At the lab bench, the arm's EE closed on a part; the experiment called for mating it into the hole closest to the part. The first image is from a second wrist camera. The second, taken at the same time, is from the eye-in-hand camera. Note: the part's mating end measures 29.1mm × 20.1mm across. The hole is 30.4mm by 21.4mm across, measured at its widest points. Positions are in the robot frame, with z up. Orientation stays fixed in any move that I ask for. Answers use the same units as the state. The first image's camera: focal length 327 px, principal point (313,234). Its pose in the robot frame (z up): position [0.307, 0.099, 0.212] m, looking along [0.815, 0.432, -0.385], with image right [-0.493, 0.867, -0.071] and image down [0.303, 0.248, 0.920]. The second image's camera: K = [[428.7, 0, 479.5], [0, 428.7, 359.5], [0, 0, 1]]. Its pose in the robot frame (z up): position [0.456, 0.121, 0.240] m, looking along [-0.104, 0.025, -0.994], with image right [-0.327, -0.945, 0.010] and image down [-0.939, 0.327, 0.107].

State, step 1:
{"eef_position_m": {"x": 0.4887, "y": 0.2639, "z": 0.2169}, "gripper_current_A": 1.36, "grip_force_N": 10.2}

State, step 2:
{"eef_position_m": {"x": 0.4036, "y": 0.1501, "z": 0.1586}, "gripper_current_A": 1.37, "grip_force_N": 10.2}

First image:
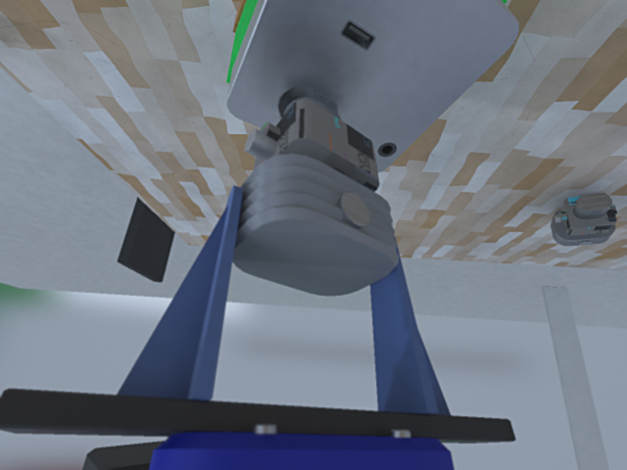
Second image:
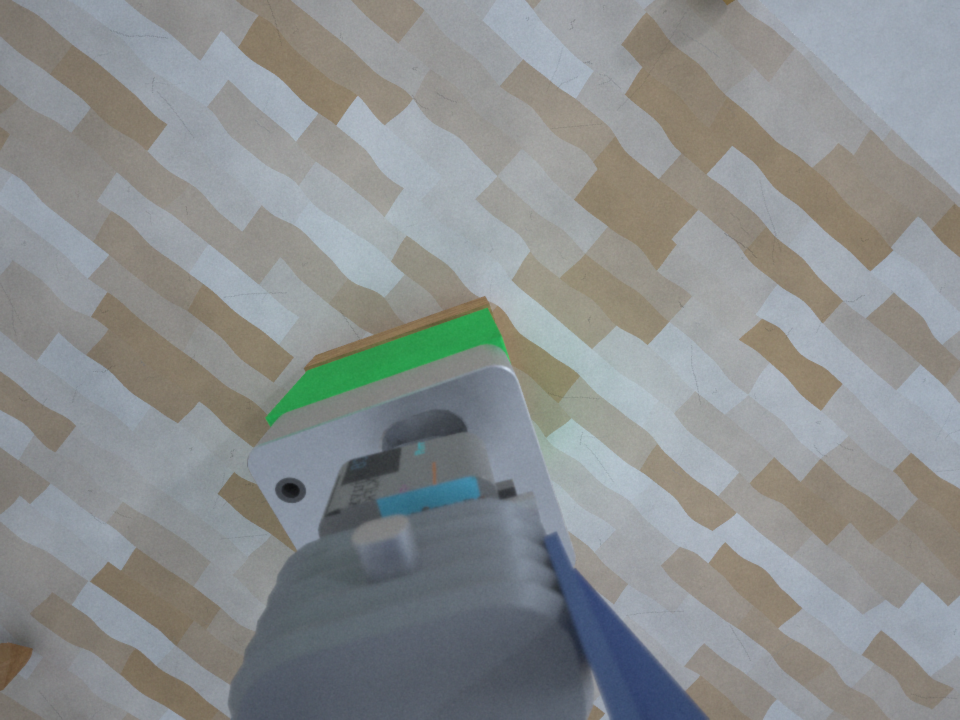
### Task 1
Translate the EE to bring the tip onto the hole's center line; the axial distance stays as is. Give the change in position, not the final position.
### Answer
{"x": 0.0027, "y": -0.0008, "z": 0.0006}
